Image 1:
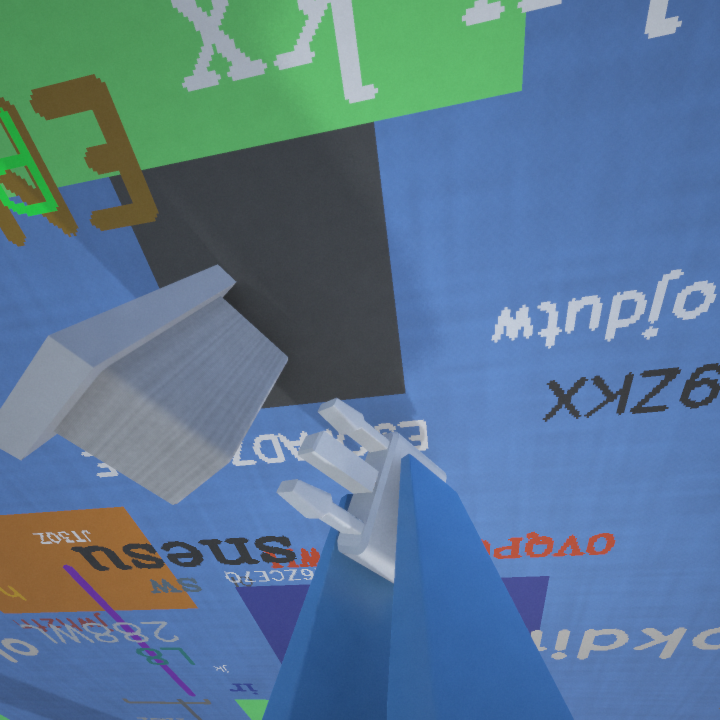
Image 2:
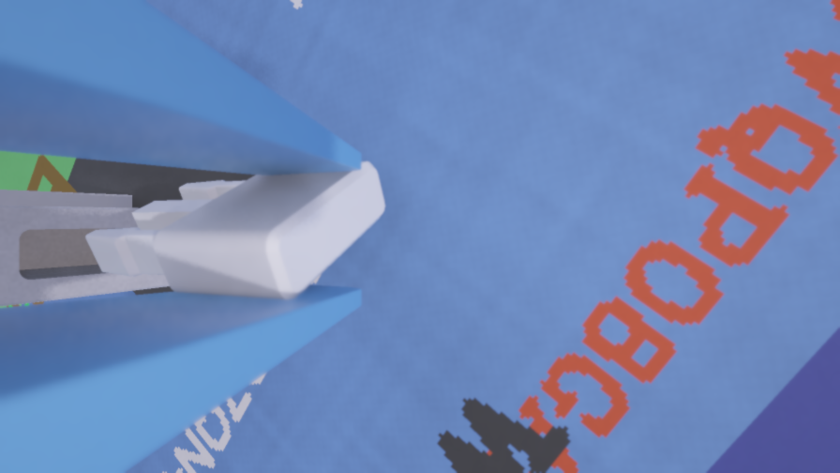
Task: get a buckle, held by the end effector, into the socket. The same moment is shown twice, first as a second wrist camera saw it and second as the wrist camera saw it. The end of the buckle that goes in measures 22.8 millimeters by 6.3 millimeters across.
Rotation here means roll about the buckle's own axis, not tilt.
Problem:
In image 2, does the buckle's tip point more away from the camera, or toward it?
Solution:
away
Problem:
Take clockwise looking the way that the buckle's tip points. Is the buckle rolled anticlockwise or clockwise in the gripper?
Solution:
anticlockwise
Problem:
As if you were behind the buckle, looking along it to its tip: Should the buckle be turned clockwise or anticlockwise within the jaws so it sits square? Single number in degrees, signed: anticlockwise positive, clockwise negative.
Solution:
-26.2
